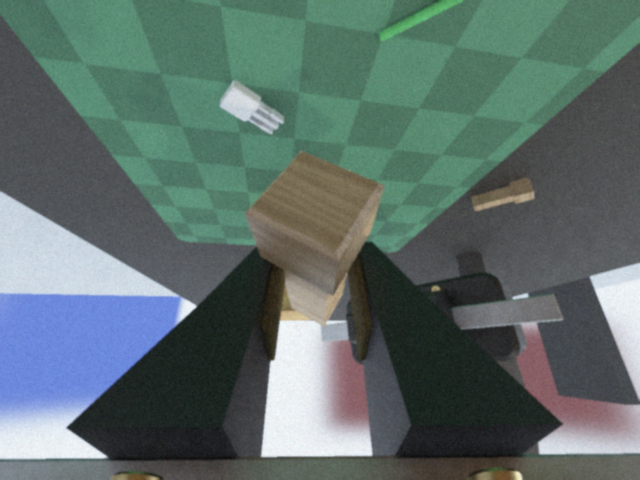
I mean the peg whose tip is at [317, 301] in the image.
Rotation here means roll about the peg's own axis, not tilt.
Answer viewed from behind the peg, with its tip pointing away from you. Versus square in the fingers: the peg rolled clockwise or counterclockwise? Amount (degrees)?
30.5° clockwise

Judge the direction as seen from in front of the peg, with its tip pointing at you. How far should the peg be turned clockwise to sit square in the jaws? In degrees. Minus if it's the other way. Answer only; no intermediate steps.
30.5

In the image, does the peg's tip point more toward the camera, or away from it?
away
